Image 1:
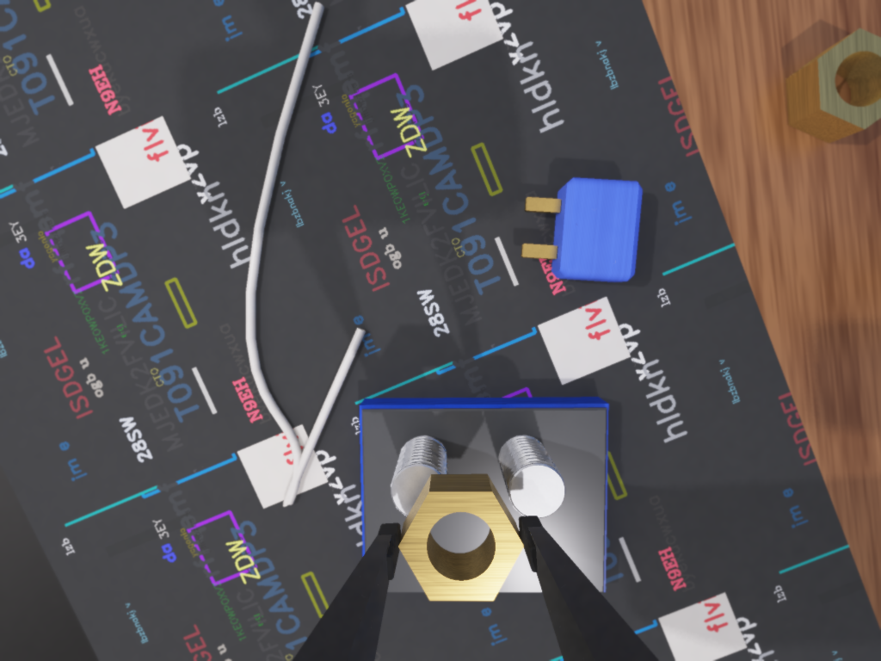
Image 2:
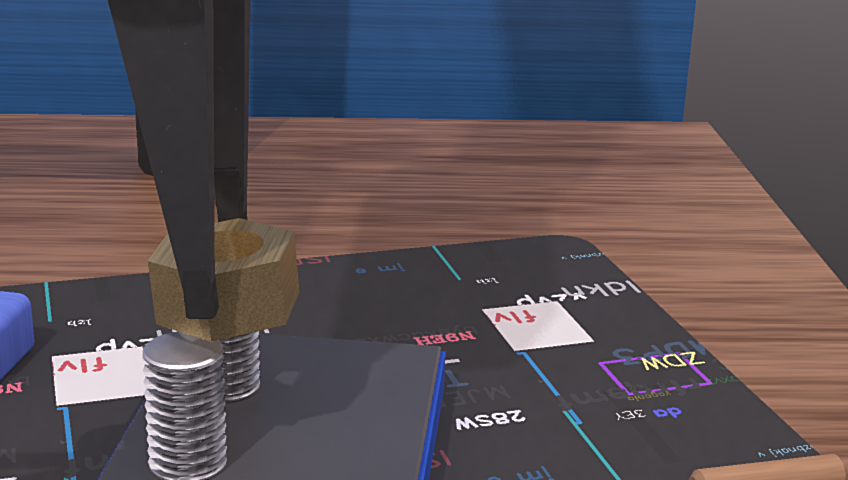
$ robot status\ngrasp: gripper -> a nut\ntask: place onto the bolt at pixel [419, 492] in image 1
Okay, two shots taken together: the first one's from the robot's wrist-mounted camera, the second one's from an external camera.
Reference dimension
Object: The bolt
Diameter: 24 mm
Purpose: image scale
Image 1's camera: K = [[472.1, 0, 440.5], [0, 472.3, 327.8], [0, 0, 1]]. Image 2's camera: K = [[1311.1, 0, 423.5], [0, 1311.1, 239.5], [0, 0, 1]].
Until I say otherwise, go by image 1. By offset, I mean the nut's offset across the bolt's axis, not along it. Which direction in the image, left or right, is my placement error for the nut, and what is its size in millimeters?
Right, 16.7 mm
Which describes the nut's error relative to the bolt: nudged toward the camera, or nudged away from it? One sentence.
It's nudged away from the camera.
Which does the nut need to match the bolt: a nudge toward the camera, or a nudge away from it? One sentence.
It needs a nudge toward the camera.
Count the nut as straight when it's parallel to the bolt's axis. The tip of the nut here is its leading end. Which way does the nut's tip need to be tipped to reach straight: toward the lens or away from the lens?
Toward the lens, by 4°.
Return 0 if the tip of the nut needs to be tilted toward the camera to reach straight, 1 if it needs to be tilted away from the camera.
0
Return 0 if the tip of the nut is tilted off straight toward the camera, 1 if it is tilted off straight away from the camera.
1
